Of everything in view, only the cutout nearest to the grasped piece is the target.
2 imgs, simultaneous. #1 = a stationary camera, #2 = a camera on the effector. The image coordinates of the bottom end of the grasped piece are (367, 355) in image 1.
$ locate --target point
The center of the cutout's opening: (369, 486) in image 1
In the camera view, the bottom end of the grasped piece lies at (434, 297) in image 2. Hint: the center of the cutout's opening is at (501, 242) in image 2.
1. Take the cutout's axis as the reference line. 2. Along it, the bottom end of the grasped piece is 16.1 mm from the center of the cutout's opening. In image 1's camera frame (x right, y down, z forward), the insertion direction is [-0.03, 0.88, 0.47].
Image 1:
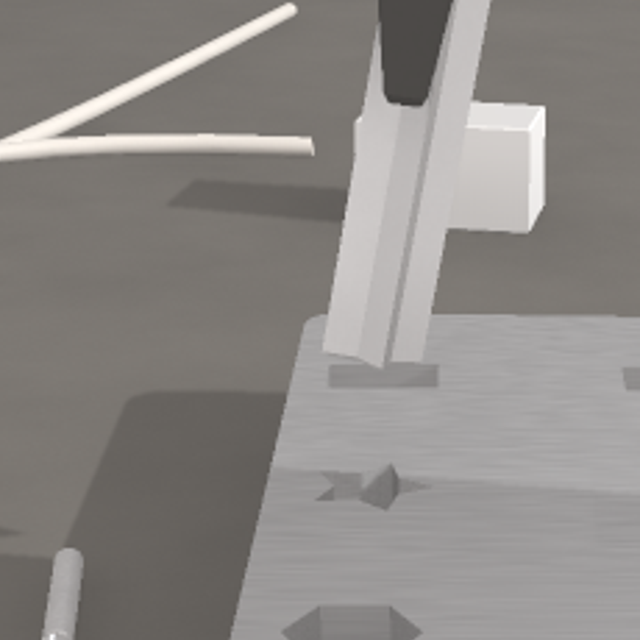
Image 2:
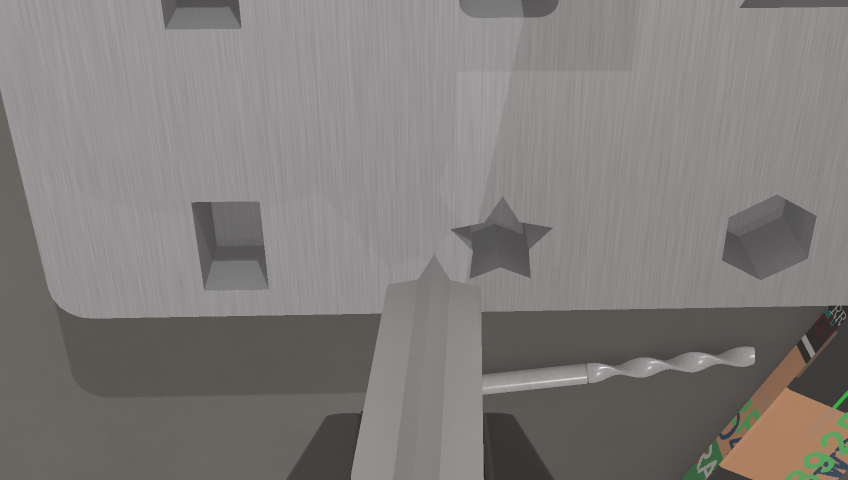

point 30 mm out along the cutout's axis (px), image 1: (364, 290)
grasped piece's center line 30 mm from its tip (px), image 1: (402, 158)
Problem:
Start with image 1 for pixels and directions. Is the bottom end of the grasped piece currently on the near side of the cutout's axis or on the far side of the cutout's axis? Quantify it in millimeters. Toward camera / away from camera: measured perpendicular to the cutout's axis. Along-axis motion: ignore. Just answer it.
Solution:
far side, 12 mm
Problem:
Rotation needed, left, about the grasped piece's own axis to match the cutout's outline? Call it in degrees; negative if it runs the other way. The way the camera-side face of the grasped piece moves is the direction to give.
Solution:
-1
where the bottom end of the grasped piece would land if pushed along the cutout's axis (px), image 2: (432, 246)
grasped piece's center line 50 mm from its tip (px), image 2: (419, 464)
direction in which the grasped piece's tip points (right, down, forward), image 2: [0.03, -0.36, 0.93]
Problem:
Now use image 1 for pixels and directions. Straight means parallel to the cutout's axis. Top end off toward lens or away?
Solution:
away
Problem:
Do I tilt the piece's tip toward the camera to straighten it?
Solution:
No.
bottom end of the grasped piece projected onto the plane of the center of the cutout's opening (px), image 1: (369, 455)
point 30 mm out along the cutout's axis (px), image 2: (515, 344)
